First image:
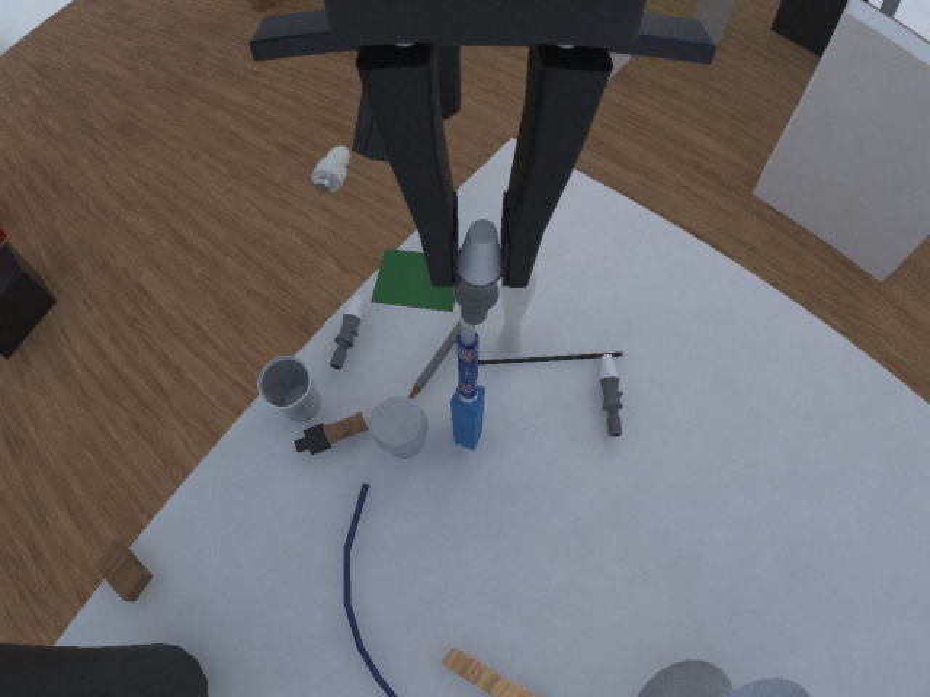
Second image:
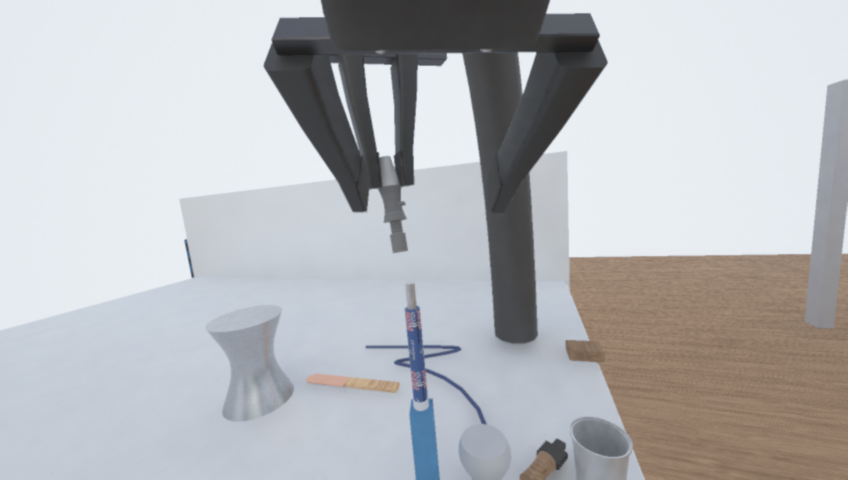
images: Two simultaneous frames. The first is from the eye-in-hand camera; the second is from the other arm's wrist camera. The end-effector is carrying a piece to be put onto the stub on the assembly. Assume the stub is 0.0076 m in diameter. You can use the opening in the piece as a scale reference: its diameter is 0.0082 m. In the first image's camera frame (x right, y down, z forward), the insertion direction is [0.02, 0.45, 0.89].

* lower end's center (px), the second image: (400, 252)
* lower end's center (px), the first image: (473, 312)
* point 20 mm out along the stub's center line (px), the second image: (407, 257)
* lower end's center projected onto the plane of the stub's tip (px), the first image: (473, 336)
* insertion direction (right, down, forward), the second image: [0.09, 0.99, 0.14]
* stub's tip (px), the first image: (467, 320)

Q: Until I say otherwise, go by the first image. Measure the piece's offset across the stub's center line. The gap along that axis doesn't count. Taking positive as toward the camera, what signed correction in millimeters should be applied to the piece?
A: -9 mm
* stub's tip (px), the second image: (409, 282)
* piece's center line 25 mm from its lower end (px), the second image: (395, 220)
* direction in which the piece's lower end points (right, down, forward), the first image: [-0.01, 0.30, 0.95]

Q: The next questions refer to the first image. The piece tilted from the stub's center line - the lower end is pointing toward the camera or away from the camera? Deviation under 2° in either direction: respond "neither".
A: away
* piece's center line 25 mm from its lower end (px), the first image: (476, 291)
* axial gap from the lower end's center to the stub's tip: 24 mm
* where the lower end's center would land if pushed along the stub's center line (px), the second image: (403, 280)
